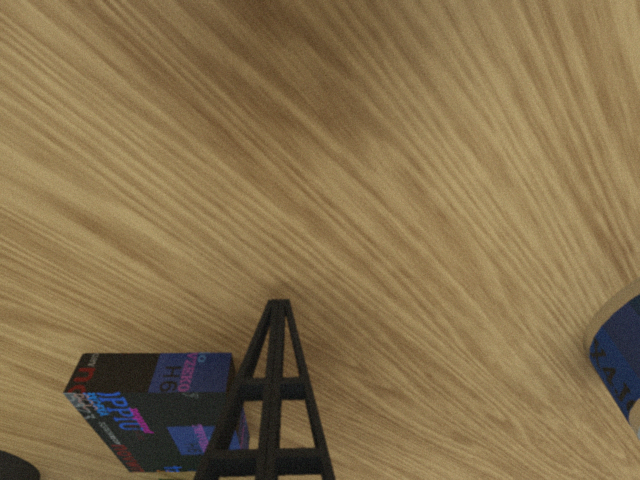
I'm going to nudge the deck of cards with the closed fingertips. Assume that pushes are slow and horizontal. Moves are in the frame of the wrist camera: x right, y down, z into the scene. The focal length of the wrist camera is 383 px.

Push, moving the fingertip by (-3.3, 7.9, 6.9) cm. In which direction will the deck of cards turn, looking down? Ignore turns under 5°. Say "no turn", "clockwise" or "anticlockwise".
clockwise

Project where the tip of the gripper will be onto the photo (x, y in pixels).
(226, 443)

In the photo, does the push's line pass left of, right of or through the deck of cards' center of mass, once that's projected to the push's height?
Right of it

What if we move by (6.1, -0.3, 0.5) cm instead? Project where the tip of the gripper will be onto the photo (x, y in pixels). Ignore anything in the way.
(470, 291)

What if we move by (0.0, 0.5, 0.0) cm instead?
(279, 320)

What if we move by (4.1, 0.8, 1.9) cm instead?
(400, 317)
